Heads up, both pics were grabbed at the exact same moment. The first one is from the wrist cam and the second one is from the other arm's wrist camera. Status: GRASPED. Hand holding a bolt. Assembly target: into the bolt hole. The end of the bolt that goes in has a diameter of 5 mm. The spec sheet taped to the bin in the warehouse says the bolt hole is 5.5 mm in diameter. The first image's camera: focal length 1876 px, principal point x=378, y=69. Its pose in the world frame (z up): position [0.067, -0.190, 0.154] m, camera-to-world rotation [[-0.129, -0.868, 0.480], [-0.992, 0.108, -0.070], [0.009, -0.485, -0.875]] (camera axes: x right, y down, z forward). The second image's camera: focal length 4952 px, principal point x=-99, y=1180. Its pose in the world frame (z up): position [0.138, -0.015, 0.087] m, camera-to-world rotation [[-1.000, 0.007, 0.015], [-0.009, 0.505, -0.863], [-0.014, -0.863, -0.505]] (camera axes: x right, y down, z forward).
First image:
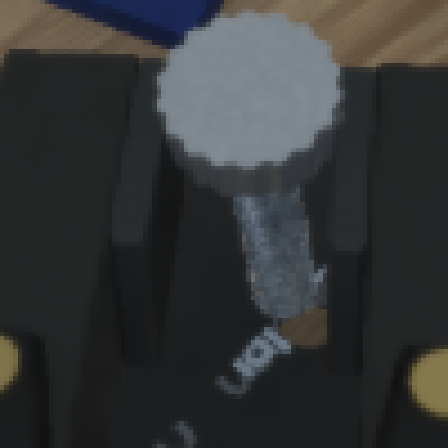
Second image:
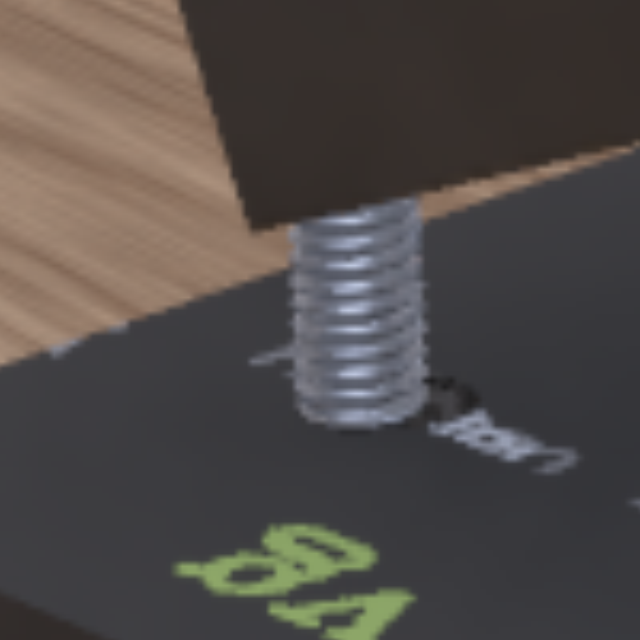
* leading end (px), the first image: x=285, y=292
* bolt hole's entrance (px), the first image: x=309, y=313
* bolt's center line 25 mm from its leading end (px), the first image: x=255, y=125
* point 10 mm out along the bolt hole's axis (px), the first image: x=306, y=262
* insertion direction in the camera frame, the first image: [-0.01, 0.48, 0.87]
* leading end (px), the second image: x=361, y=406
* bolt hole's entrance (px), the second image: x=407, y=397
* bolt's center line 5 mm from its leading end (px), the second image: x=356, y=281
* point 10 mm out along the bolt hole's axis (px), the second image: x=417, y=142
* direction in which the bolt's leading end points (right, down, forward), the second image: [0.09, 0.84, 0.53]
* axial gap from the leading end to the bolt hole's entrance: 0.3 mm
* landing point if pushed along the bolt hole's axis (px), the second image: x=361, y=414
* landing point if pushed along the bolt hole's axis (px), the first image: x=285, y=294

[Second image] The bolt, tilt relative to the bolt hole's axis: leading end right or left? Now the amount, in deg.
right, 4°

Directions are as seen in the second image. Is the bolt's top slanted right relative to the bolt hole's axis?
no

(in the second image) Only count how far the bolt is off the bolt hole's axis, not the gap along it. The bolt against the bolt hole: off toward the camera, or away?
toward the camera

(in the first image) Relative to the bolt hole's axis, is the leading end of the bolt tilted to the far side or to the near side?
near side

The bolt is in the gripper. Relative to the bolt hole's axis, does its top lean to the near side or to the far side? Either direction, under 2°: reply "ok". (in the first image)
far side
